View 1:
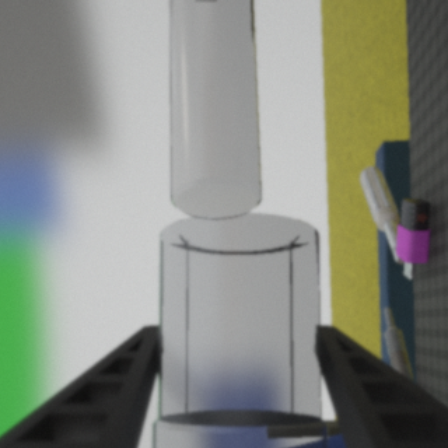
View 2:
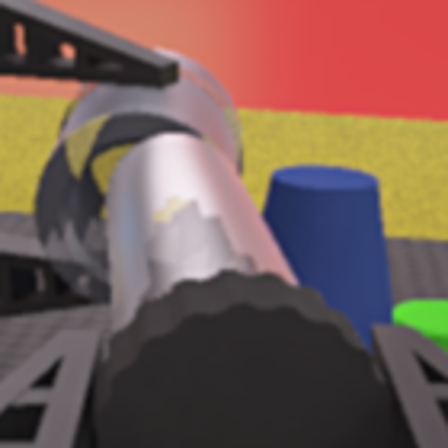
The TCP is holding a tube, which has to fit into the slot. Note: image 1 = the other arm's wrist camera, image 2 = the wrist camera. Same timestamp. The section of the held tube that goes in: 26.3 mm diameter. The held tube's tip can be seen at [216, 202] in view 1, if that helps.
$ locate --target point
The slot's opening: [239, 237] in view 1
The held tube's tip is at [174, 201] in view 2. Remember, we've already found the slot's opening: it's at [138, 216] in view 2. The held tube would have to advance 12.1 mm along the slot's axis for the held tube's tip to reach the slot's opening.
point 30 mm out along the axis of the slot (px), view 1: [239, 129]
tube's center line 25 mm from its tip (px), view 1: [214, 123]
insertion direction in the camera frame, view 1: [0.00, 1.00, -0.07]
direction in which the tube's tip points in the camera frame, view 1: [0.03, 0.99, -0.17]
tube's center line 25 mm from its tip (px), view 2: [185, 238]
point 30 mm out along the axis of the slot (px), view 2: [129, 264]
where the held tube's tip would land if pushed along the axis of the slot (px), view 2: [176, 185]
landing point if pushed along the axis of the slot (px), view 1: [216, 244]

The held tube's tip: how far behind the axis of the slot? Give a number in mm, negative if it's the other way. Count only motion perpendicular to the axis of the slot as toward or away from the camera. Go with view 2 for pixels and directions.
-7.7

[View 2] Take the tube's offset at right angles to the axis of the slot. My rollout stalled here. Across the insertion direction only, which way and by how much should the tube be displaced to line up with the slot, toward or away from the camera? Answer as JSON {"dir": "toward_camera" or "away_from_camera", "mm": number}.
{"dir": "away_from_camera", "mm": 7.7}

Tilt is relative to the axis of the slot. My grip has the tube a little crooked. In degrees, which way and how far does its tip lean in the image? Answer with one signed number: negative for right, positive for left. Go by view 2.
5°

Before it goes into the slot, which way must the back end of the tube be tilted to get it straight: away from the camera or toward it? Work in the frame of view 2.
The back end must be tilted 3° away from the camera.

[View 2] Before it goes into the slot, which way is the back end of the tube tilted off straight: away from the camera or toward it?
The back end is tilted 3° toward the camera.

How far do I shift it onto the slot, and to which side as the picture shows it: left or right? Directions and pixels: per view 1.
6.3 mm to the right
